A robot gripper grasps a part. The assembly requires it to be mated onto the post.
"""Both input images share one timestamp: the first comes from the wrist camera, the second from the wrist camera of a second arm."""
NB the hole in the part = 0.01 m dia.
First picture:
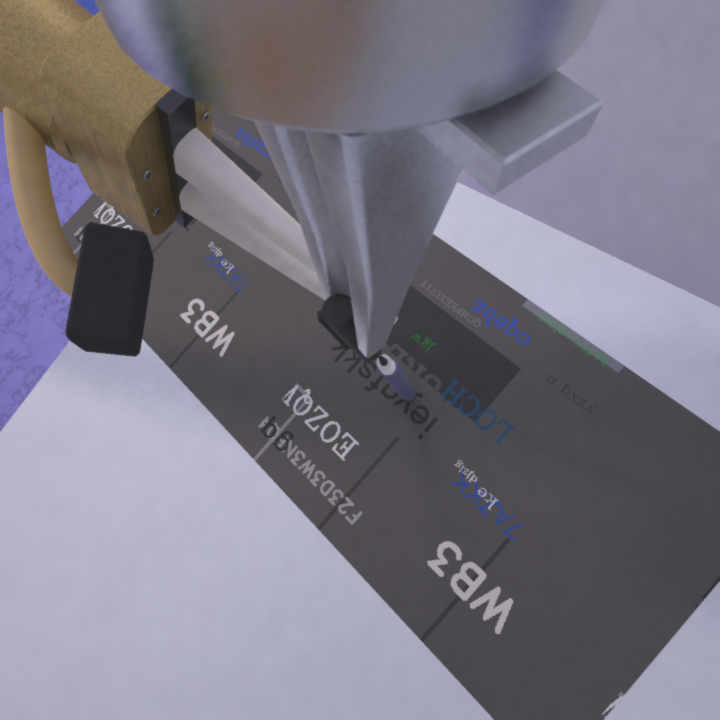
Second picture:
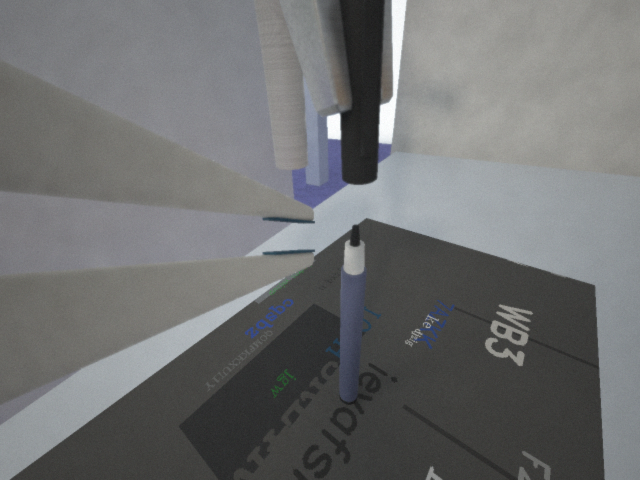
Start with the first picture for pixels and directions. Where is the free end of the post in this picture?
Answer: (381, 358)
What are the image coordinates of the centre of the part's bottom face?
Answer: (369, 348)
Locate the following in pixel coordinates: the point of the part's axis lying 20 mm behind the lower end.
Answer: (358, 334)
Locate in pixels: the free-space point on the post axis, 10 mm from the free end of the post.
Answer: (377, 353)
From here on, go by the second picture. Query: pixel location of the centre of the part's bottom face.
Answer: (359, 178)
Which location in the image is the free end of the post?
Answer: (355, 226)
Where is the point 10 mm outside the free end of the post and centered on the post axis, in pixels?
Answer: (356, 202)
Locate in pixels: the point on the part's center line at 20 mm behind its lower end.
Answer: (359, 117)
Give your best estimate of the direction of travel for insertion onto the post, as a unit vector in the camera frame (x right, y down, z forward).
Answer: [0.04, 0.85, 0.53]
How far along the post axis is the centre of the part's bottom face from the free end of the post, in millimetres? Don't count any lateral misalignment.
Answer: 20.2 mm
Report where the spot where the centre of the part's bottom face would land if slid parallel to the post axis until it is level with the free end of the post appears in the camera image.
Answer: (357, 228)
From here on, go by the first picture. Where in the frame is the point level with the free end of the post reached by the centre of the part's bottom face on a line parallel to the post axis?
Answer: (377, 358)
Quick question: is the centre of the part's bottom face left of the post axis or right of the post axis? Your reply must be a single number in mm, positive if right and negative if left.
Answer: -1.8
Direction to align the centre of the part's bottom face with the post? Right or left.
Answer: right
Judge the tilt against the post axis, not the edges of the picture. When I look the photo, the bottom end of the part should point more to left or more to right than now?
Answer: left
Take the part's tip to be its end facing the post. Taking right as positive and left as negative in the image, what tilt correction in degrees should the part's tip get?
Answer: -2.4°
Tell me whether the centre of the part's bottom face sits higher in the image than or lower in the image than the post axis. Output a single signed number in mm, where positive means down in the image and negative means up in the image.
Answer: 0.2
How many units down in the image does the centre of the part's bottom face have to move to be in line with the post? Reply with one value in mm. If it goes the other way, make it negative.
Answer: -0.2
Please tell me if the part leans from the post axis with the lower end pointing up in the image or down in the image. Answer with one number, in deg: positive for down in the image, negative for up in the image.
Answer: 2.9
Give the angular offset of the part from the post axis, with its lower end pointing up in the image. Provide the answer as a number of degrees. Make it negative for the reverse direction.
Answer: -2.9
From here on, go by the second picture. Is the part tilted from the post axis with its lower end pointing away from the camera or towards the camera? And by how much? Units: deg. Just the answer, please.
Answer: 2.9° away
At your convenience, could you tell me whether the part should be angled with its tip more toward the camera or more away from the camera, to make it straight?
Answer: Toward
